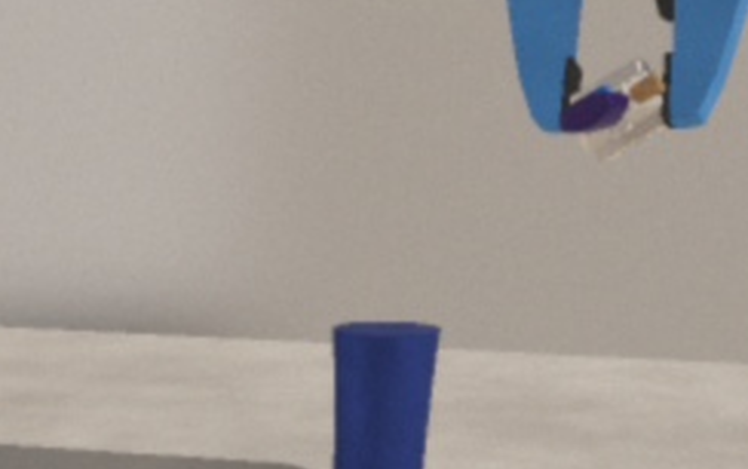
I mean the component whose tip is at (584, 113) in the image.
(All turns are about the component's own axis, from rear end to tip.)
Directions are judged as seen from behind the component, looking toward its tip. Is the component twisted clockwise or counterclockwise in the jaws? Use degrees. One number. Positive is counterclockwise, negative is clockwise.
-27
